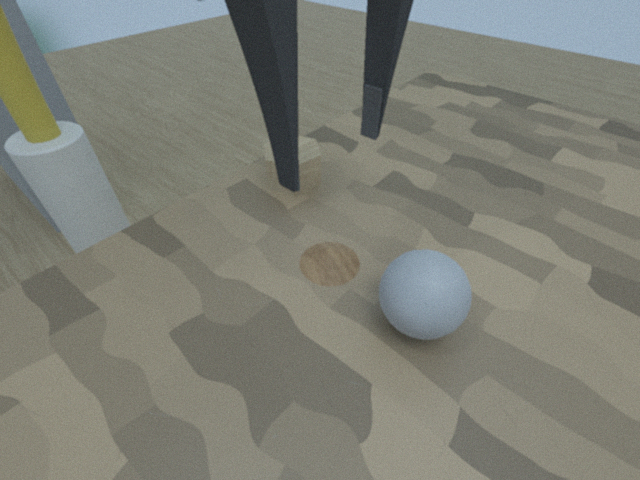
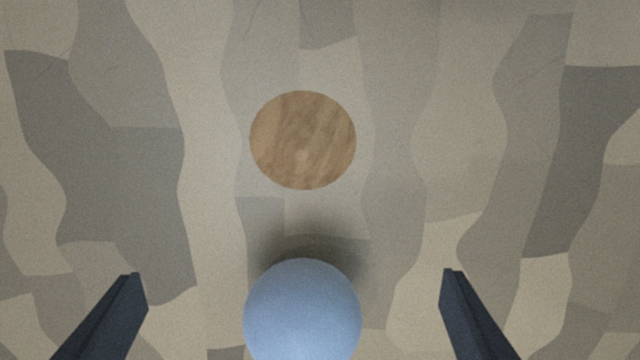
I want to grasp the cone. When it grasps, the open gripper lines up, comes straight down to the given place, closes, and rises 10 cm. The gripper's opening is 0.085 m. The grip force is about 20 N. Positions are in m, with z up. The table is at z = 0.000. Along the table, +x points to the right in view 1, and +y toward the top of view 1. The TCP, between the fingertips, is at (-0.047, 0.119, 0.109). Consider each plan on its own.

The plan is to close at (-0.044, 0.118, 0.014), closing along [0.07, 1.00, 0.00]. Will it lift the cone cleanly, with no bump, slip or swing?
No.

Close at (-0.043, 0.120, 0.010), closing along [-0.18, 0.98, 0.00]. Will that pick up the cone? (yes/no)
no

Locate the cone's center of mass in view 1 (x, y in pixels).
(329, 259)
